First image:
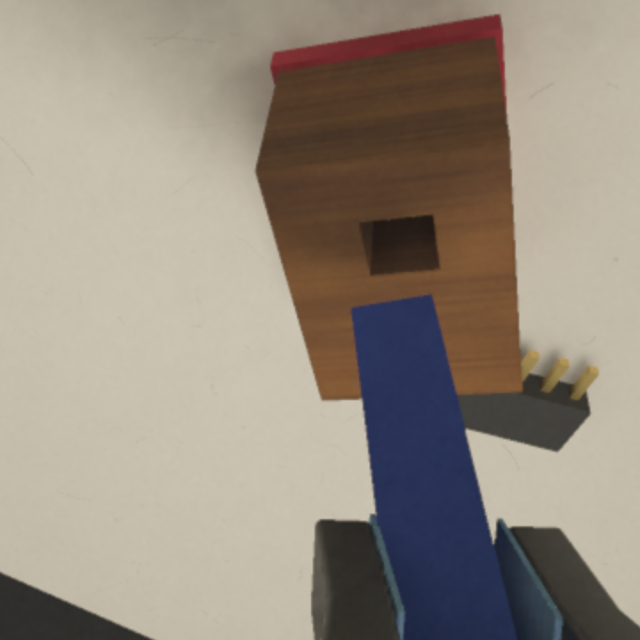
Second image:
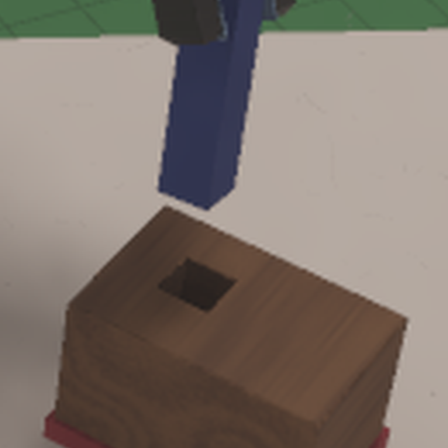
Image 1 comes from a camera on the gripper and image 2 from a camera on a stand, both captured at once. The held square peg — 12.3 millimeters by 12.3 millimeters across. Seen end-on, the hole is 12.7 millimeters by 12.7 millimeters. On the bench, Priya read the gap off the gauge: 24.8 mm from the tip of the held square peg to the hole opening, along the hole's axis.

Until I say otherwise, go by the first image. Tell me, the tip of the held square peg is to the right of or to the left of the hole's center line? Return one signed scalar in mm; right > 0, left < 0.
-0.4
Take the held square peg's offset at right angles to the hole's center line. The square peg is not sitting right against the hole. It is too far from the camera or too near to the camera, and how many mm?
Too near to the camera, by 3.8 mm.
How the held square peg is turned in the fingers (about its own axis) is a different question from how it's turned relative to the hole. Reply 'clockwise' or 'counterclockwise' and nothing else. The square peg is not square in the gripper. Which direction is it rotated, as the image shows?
counterclockwise
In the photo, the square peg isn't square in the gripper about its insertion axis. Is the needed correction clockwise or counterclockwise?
Clockwise
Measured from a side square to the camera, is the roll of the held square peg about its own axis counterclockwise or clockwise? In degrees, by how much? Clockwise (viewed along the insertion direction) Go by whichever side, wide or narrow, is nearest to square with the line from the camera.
Clockwise, 1°
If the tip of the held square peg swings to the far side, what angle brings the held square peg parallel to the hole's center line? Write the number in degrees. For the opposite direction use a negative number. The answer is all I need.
-5
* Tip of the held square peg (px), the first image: (396, 331)
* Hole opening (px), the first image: (400, 247)
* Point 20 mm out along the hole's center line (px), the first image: (398, 326)
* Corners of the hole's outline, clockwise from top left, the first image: (359, 223), (432, 215), (440, 270), (370, 276)
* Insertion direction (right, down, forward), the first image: [0.15, -0.69, 0.71]
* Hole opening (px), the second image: (197, 284)
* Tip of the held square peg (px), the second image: (196, 190)
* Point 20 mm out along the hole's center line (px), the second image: (208, 214)
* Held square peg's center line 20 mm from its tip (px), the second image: (208, 108)
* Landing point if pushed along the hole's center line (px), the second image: (182, 276)
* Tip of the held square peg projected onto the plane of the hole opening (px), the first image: (398, 230)
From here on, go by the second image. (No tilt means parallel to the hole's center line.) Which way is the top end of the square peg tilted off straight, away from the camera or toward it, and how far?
Away from the camera, 9 degrees
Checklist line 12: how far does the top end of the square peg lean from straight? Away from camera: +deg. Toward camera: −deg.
9°
